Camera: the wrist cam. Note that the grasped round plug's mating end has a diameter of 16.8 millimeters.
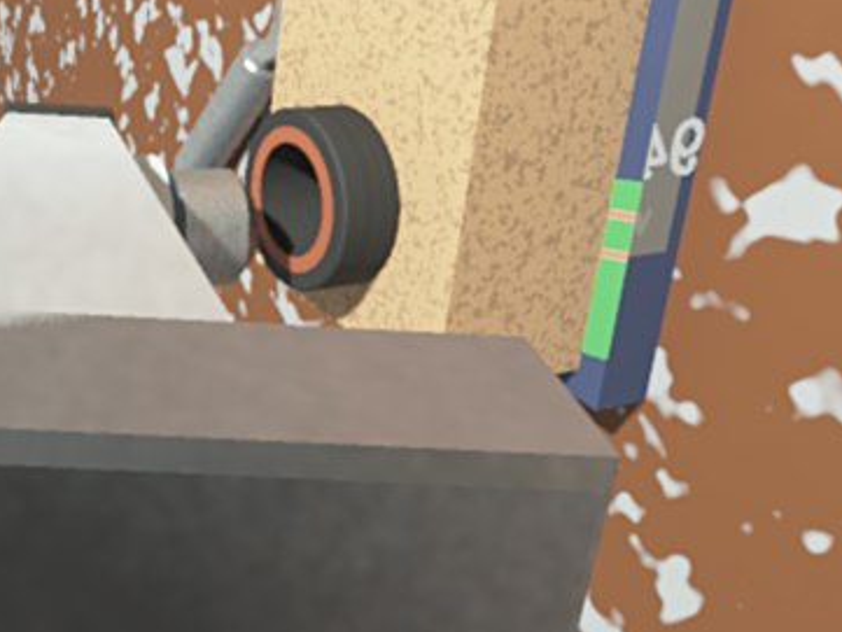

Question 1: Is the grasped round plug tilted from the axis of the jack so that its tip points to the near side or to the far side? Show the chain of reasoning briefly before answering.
If it were straight, the grasped round plug would be seen about 60° from end-on
It's seen about 68° from end-on
Its rear end leans 68 - 60 = 8° to the far side, so its tip points to the near side
Answer: Near side
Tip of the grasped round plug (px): [242, 226]
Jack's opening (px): [290, 199]
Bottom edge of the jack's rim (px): [297, 257]
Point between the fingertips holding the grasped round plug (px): [51, 221]
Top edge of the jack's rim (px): [283, 141]
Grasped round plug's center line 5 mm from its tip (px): [210, 227]

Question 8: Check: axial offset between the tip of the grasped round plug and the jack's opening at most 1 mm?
No
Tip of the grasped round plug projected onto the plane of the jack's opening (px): [291, 221]
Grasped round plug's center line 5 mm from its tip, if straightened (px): [212, 229]
